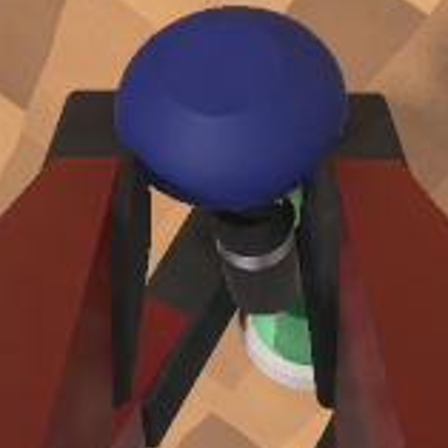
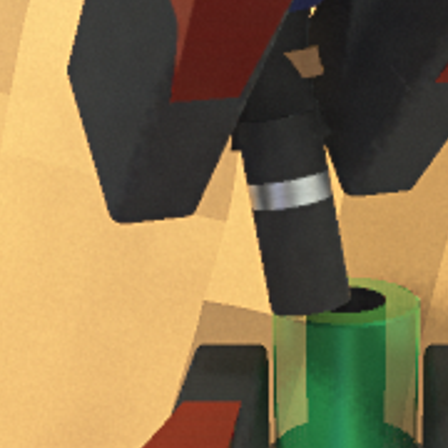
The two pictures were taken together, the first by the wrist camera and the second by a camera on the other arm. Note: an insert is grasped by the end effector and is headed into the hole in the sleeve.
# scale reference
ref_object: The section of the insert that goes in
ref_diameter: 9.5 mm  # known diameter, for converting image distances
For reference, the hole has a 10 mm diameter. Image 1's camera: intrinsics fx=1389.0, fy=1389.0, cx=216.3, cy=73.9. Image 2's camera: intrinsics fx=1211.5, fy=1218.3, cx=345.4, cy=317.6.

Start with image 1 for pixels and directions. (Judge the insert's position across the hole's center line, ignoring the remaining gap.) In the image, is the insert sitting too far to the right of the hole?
No
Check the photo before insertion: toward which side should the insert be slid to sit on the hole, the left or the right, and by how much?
The right, 6.7 mm
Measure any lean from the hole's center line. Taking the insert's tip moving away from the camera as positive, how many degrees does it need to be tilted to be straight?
9°
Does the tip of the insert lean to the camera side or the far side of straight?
It leans to the camera side, by 9°.
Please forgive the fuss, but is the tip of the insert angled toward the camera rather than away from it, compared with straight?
Yes
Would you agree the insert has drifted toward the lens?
Yes
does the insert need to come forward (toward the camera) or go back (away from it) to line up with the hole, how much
back, 5.5 mm
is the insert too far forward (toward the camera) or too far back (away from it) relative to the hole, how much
too far forward, 5.5 mm
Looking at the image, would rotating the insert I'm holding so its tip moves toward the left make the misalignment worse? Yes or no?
No
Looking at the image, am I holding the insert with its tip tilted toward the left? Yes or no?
No
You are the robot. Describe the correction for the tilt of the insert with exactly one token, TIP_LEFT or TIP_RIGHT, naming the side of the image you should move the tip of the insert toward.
TIP_LEFT
